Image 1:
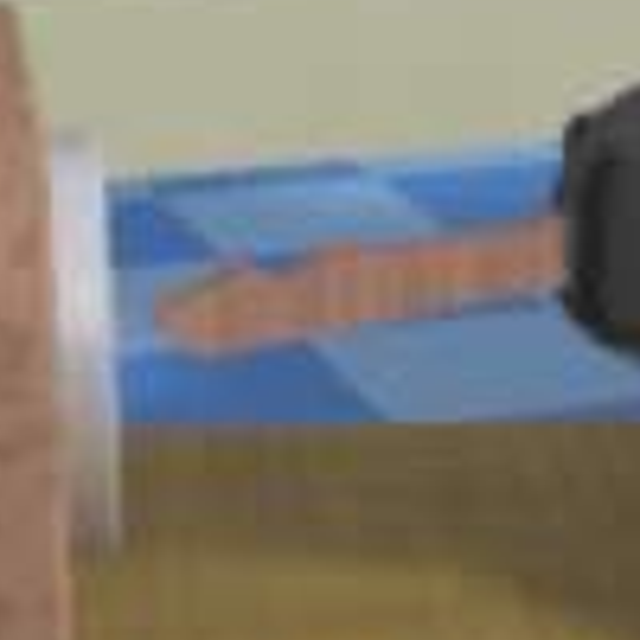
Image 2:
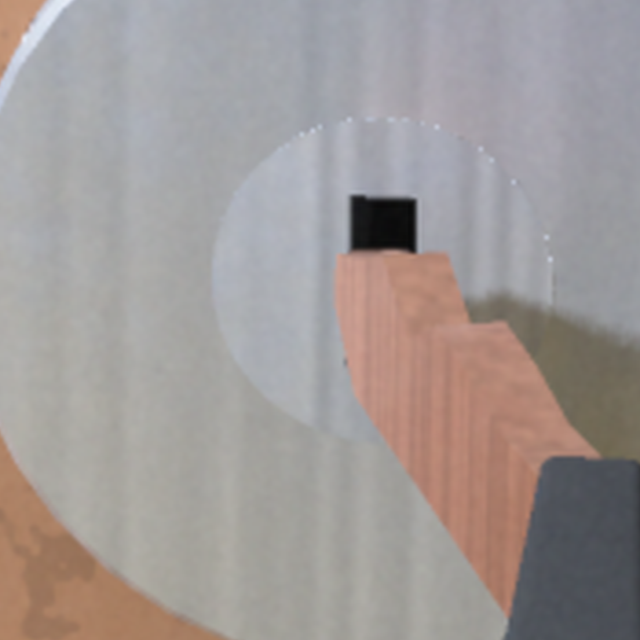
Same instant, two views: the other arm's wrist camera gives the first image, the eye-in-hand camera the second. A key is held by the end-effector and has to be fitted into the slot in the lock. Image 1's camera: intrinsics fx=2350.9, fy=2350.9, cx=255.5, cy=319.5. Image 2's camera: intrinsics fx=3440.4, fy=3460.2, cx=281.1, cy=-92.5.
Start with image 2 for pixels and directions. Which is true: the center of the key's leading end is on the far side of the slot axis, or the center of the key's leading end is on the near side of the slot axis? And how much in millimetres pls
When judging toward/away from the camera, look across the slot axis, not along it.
near side, 1.5 mm
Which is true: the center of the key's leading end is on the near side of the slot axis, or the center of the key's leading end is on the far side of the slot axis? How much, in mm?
near side, 1.5 mm
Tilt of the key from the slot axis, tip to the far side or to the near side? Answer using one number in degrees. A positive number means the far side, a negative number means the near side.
4
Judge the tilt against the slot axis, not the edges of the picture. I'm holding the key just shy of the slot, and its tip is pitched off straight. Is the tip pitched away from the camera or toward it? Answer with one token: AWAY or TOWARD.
AWAY
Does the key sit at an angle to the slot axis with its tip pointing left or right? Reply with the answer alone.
left
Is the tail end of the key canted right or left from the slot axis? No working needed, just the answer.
right
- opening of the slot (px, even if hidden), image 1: (101, 341)
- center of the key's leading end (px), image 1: (156, 319)
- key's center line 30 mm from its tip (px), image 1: (521, 250)
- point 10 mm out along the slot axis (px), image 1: (240, 334)
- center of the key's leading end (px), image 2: (366, 277)
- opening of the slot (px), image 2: (381, 282)
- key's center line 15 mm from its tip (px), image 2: (484, 431)
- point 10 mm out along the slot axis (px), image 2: (364, 387)
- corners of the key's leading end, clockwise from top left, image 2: (335, 253), (397, 250), (396, 301), (334, 305)
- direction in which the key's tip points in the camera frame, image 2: [-0.22, -0.21, 0.95]
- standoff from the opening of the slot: 4.0 mm
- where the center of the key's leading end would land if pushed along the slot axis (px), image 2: (373, 239)
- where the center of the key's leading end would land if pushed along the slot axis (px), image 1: (100, 322)
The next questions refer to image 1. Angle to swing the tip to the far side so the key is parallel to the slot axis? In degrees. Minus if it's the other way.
16
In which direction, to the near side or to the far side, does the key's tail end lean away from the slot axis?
far side
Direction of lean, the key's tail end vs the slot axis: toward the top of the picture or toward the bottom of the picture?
up
